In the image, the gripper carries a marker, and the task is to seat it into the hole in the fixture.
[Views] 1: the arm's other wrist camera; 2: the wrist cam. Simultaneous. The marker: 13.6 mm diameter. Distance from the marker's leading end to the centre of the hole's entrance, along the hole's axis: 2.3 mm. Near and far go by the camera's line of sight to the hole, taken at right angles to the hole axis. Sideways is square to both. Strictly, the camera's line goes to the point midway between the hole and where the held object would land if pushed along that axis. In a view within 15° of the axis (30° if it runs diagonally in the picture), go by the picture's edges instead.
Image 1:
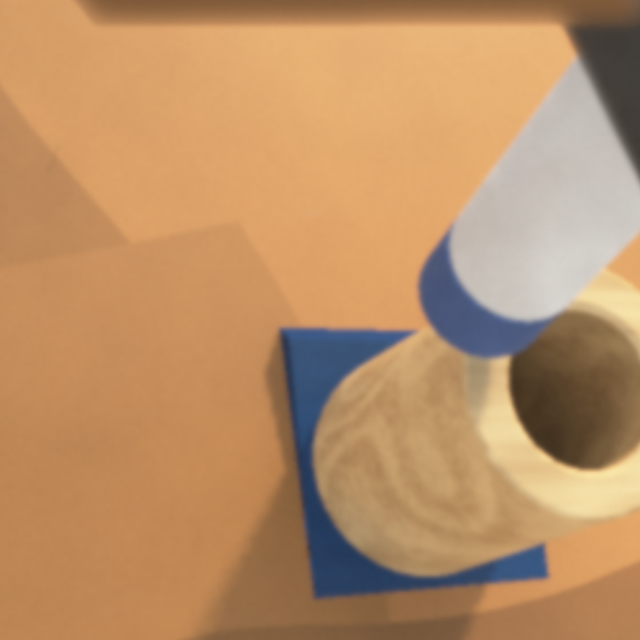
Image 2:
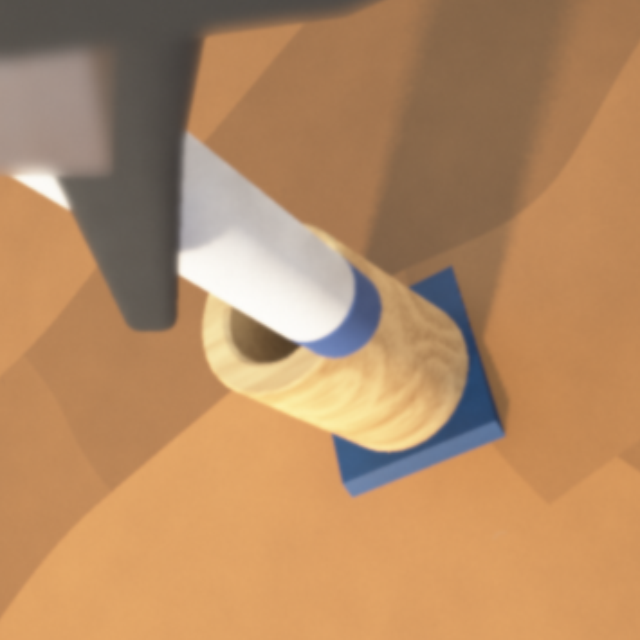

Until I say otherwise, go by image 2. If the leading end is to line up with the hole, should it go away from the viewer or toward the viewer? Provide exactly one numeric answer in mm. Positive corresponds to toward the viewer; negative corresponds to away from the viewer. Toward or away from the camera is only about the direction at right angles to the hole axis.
-15.1

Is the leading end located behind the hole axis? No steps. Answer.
No

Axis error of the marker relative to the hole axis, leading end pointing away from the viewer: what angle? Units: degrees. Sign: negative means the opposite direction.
10

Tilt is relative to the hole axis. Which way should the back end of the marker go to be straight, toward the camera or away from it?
Away from the camera, by 10°.
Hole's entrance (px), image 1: (586, 387)
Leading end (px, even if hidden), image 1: (479, 300)
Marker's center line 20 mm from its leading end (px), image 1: (550, 217)
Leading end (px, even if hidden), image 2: (341, 315)
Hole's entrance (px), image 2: (271, 307)
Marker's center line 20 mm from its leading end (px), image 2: (282, 274)
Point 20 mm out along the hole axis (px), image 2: (191, 264)
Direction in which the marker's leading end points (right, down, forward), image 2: [0.49, 0.18, 0.85]
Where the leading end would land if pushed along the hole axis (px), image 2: (349, 320)
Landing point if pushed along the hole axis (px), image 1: (469, 306)

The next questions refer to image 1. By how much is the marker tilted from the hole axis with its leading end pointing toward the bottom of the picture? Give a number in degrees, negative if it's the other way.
9

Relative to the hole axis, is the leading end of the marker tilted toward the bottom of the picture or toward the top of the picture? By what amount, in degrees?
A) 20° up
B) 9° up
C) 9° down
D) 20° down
C
